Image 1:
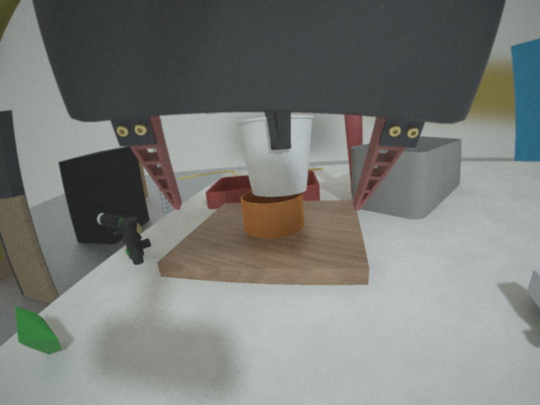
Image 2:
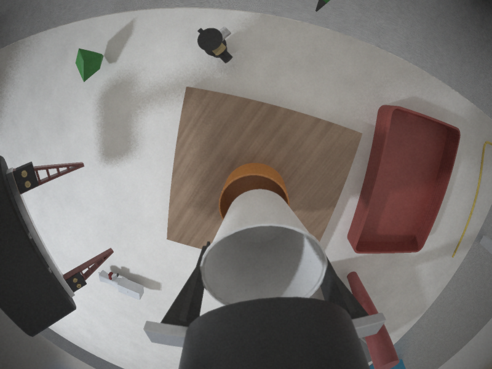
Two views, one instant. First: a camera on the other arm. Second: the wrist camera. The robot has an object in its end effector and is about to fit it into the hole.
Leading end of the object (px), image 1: (279, 190)
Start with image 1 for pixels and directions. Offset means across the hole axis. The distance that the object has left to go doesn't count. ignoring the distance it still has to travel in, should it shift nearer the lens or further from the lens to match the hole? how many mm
nearer the lens, 4 mm
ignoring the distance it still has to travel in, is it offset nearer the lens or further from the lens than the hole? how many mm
further from the lens, 4 mm
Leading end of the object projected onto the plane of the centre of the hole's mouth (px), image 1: (279, 192)
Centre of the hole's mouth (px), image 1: (271, 194)
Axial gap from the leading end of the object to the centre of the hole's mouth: 2 mm
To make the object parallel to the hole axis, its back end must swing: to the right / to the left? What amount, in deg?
Left, 1°
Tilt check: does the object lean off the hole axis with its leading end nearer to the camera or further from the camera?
Nearer
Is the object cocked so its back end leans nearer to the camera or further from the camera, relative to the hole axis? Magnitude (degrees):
Further, 4°
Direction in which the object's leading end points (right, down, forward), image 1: [0.08, 0.97, 0.22]
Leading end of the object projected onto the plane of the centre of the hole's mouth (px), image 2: (258, 216)
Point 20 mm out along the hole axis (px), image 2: (253, 219)
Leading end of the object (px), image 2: (258, 217)
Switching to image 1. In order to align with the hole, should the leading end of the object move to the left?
Yes
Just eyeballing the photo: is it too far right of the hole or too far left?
It's too far right.
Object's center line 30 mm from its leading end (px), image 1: (277, 160)
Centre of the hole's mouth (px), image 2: (254, 207)
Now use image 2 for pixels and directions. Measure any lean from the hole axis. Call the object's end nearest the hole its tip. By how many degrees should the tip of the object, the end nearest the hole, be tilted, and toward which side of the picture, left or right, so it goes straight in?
4° to the right
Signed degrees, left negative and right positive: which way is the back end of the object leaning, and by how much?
+4°
